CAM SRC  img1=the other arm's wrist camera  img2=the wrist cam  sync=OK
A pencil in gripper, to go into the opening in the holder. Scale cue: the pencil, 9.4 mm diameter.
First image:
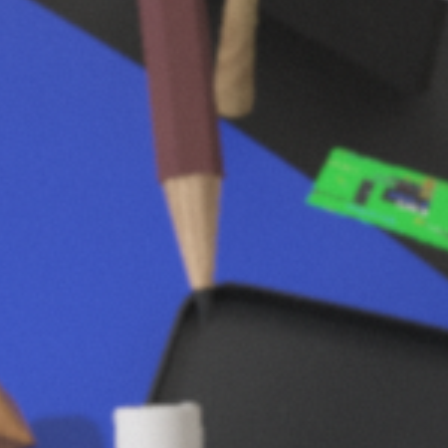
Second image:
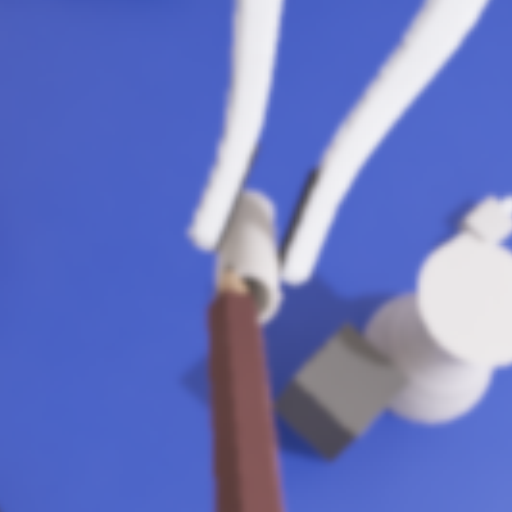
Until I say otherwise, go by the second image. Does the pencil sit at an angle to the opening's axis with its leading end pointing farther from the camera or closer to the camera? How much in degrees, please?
0°
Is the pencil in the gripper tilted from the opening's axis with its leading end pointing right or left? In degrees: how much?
3° left
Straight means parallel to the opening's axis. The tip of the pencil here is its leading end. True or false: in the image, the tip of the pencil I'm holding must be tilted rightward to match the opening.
True
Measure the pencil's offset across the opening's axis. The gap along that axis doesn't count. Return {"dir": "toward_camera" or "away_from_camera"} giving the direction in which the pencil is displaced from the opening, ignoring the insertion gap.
{"dir": "toward_camera"}
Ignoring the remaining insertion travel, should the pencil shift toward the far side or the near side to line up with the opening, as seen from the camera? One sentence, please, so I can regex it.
It should shift toward the far side.
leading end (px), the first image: (206, 324)
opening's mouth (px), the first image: (157, 407)
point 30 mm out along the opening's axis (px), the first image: (146, 203)
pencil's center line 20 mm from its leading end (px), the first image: (191, 179)
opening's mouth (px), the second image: (246, 298)
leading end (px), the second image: (229, 266)
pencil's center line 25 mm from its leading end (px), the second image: (234, 326)
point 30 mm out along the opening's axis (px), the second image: (246, 371)
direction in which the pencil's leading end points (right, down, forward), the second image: [-0.04, -0.56, 0.83]
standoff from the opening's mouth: 11.0 mm
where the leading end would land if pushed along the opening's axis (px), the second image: (229, 243)
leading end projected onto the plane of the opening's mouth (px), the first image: (210, 405)
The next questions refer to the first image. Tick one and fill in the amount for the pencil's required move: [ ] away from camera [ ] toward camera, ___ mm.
Away from camera, 9.4 mm
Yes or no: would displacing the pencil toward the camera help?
No
